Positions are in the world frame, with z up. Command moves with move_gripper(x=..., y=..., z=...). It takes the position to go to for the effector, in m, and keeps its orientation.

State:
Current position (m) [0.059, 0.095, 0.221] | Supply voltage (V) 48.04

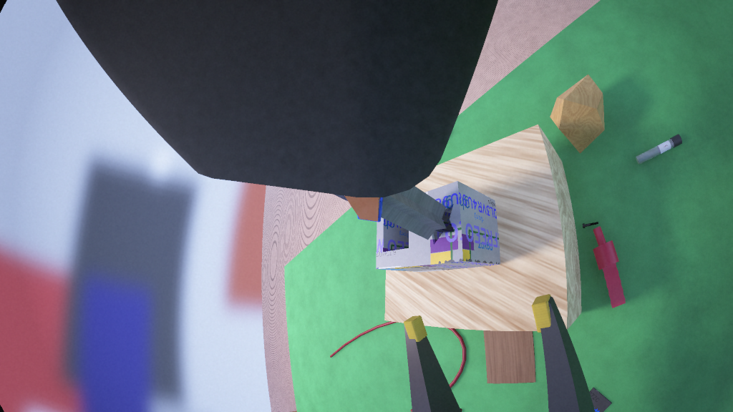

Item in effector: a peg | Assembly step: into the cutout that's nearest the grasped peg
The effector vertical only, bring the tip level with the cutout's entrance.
move_gripper(x=0.059, y=0.095, z=0.218)
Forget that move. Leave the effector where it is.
move_gripper(x=0.059, y=0.095, z=0.221)
